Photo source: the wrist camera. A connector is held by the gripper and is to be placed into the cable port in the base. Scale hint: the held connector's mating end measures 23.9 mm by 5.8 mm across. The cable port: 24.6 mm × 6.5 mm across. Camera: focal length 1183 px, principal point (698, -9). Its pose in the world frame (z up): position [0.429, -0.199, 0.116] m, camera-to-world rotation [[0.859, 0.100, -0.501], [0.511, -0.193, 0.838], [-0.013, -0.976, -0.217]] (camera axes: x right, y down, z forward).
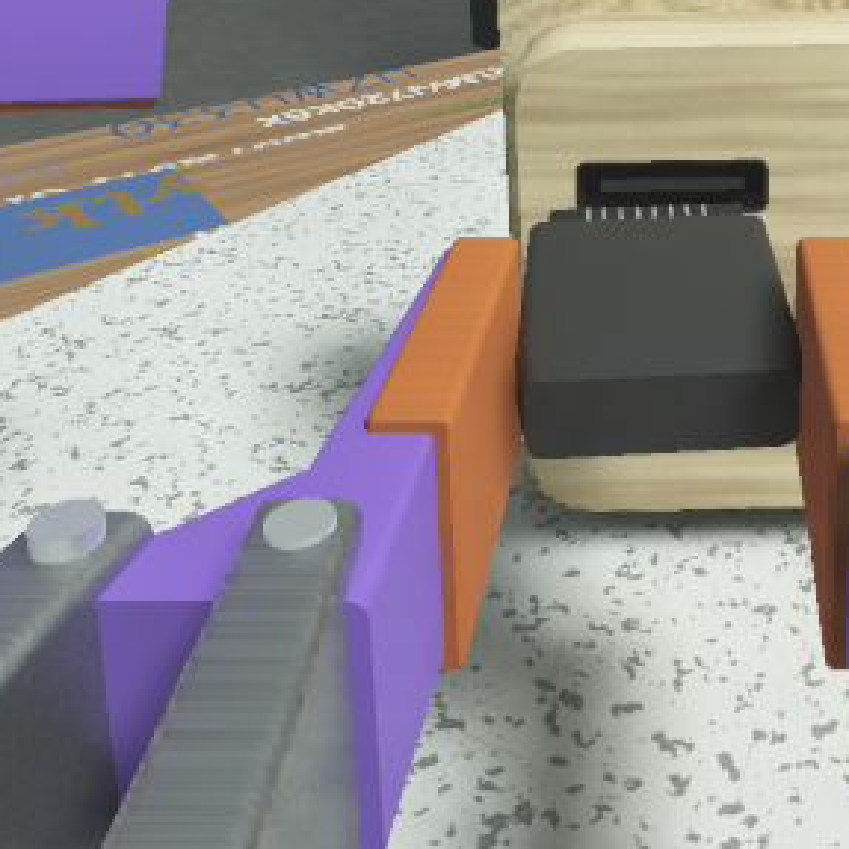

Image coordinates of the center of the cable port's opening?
(672, 187)
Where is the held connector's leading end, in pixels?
(645, 226)
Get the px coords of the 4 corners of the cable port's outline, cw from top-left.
(579, 165), (764, 162), (764, 208), (580, 211)
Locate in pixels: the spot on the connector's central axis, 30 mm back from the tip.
(658, 365)
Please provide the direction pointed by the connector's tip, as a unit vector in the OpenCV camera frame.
[-0.09, -0.28, 0.96]
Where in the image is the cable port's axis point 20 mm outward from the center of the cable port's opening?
(671, 252)
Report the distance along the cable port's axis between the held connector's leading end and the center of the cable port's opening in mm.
9.2 mm
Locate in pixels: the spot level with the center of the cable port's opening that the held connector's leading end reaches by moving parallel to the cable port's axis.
(647, 198)
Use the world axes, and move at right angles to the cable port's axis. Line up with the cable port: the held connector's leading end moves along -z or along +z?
+z
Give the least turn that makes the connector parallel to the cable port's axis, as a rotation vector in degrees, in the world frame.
[-3, -2, -4]
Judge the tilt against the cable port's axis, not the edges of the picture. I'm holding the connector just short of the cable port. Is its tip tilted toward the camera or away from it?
Toward the camera.
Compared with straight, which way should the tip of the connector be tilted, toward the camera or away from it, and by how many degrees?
Away from the camera, 4°
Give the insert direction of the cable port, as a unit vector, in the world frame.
[-0.53, 0.85, 0.00]
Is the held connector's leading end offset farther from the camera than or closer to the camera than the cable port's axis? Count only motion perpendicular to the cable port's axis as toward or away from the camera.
farther
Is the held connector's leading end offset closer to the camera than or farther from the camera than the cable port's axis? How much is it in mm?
farther, 1.7 mm
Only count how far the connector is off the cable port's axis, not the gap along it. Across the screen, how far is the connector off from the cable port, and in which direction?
3.2 mm to the left
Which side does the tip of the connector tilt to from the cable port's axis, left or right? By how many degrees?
left, 4°
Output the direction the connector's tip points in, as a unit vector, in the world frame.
[-0.58, 0.81, 0.07]
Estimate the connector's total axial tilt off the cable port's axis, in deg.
6°
